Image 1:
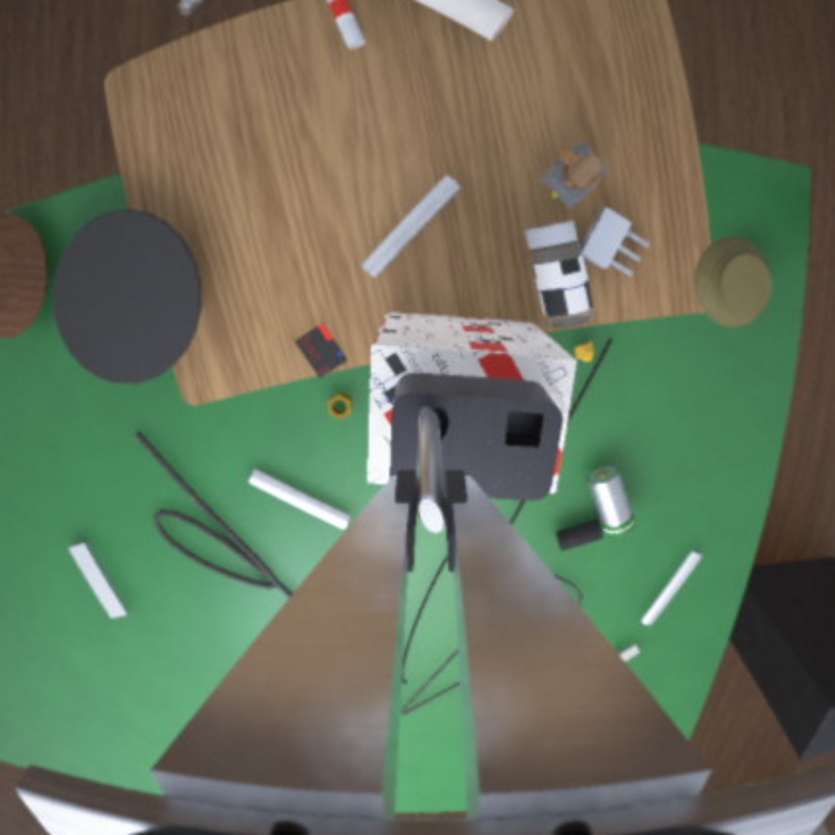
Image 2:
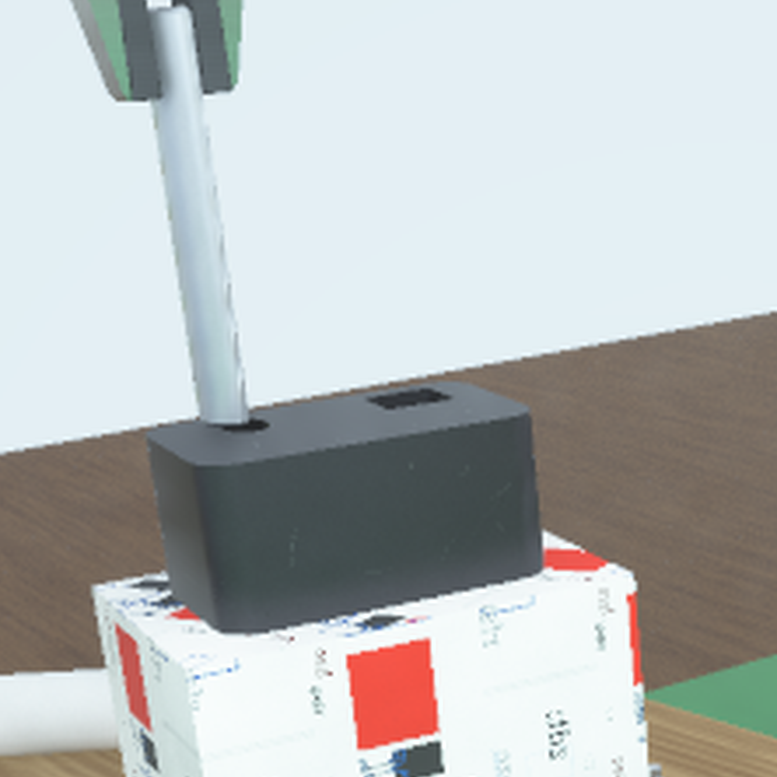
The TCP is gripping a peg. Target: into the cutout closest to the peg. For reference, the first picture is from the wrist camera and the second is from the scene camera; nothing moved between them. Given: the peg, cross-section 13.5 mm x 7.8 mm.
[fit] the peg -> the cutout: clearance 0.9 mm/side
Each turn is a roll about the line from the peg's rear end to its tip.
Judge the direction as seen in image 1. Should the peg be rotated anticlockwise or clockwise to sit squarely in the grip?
clockwise
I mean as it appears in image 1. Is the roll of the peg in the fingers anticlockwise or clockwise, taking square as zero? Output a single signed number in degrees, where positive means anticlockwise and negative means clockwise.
+20
